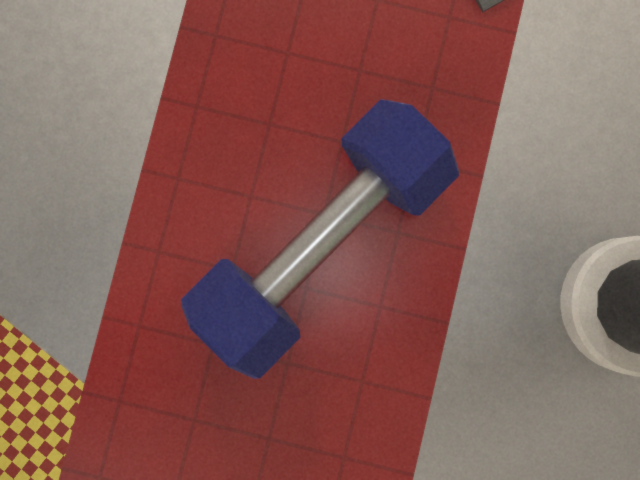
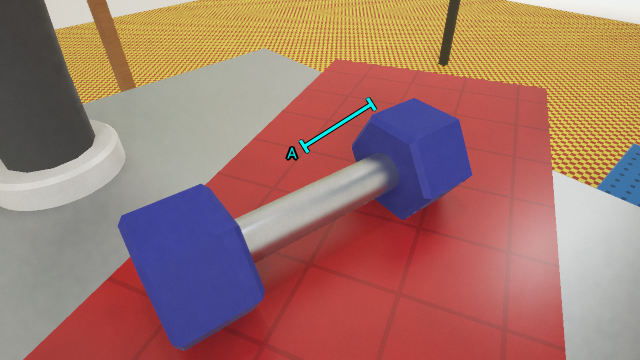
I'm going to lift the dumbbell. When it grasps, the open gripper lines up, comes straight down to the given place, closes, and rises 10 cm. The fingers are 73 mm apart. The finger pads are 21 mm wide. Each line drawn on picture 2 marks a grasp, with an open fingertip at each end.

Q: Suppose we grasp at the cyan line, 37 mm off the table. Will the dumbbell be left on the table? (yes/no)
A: yes
